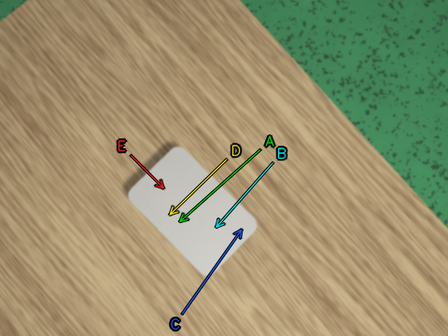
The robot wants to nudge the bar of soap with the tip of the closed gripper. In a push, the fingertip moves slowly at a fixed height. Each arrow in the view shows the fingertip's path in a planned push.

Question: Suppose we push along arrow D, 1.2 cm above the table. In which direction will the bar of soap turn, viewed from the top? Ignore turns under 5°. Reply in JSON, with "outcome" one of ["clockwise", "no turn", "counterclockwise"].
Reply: {"outcome": "counterclockwise"}
